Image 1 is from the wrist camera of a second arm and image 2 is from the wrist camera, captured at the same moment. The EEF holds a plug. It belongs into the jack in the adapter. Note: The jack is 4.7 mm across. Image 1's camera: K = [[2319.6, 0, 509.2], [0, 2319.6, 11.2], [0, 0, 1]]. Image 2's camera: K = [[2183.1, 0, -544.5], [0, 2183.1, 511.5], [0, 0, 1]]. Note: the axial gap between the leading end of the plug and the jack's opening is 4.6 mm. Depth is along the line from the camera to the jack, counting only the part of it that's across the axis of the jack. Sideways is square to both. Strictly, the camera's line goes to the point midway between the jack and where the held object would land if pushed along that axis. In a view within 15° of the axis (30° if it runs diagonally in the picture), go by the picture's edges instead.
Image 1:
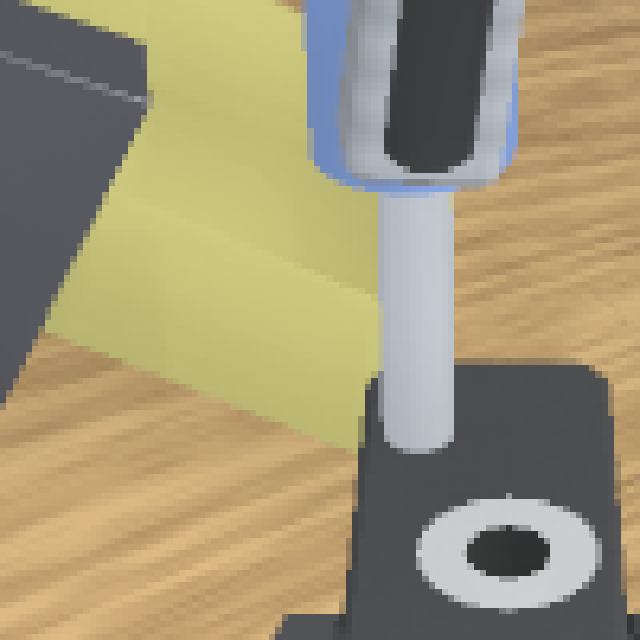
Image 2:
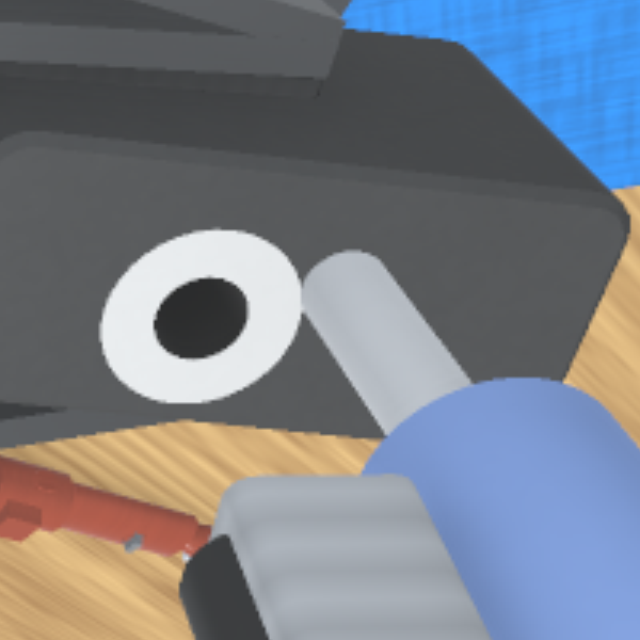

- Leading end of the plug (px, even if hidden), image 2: (339, 283)
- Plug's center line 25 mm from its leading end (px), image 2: (559, 594)
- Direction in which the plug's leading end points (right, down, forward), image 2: [0.01, -0.56, 0.83]

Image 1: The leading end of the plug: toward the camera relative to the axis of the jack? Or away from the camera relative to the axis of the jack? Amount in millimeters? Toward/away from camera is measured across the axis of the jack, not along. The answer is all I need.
Away, 4.0 mm

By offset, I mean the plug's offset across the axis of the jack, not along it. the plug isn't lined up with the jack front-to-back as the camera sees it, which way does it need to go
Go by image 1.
forward, toward the camera
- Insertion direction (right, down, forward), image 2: [0.01, -0.56, 0.83]
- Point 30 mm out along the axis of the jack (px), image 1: (507, 47)
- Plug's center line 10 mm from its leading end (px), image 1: (416, 280)
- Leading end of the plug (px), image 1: (419, 439)
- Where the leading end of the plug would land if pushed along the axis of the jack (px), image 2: (308, 239)
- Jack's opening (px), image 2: (201, 318)
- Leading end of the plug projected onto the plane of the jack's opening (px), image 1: (420, 509)
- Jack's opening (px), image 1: (508, 552)
